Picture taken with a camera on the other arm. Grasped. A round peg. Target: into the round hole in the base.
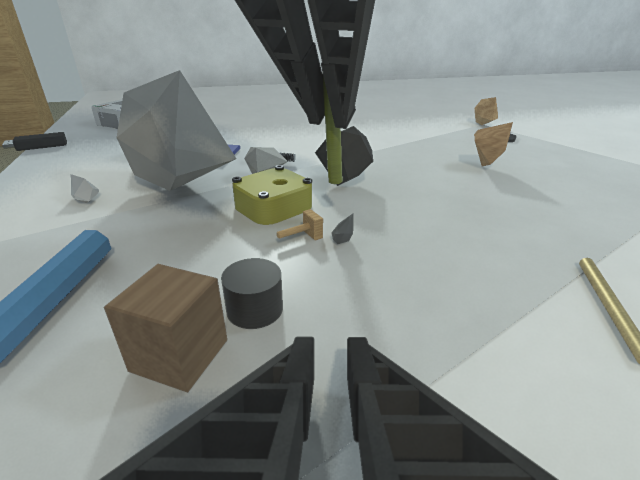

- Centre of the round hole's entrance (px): [280, 181]
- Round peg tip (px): [335, 181]
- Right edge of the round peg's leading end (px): [342, 180]
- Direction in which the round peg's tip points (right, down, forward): [0.06, 0.81, 0.58]
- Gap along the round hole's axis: 8 mm
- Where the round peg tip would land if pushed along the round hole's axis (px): [334, 193]
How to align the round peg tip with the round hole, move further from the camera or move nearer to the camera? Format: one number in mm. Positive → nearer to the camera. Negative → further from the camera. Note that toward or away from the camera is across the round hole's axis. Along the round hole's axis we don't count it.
-18
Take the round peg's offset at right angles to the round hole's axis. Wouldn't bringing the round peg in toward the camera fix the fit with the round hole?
No
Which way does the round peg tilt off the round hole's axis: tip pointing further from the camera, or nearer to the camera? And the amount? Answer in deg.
Further, 4 degrees
